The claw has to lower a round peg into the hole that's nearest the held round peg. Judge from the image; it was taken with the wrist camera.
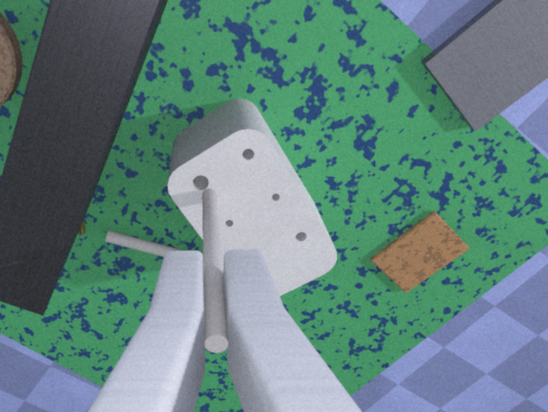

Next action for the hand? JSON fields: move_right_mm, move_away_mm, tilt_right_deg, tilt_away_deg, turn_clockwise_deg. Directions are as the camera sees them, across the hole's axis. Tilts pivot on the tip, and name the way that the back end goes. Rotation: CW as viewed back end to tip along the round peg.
{"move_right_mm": -2.8, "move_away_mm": -4.5, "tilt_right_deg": 0, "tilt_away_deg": 0, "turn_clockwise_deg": 0}
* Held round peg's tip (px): [209, 195]
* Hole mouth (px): [200, 182]
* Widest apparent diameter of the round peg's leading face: 15 px
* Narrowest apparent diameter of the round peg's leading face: 13 px
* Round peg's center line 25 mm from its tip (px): [211, 233]
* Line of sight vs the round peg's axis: 26°
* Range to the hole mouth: 16.5 cm
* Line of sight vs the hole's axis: 24°
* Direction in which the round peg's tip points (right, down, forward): [0.02, -0.49, 0.87]
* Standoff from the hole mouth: 0.2 mm
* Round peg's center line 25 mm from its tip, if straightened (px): [211, 232]
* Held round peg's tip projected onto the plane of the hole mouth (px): [209, 194]
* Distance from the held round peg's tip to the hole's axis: 5.3 mm
